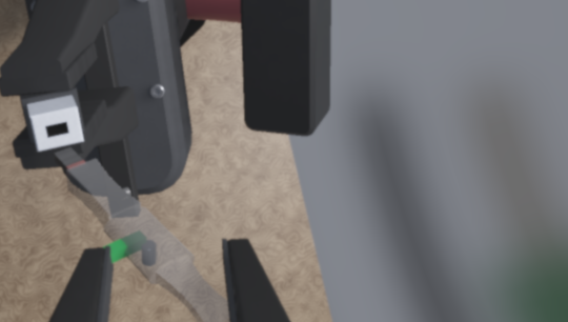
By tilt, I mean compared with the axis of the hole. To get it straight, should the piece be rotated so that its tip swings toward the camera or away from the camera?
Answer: Away from the camera
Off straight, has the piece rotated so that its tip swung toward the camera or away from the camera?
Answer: Toward the camera
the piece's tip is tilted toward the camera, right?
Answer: yes
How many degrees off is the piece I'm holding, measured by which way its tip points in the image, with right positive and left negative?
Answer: -18°
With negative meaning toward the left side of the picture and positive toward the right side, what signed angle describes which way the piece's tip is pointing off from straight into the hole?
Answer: -18°
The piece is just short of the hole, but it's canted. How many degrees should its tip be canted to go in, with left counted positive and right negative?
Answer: -18°
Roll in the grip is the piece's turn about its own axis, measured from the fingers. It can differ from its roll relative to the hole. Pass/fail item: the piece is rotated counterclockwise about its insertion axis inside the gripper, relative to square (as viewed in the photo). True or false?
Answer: False
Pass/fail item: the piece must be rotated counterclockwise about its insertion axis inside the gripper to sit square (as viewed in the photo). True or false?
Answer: True
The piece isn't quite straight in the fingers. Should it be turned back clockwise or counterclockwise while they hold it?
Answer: It should be turned back counterclockwise, 7 degrees.
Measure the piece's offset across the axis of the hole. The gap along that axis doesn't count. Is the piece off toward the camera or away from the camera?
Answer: away from the camera
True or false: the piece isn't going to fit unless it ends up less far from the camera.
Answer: True
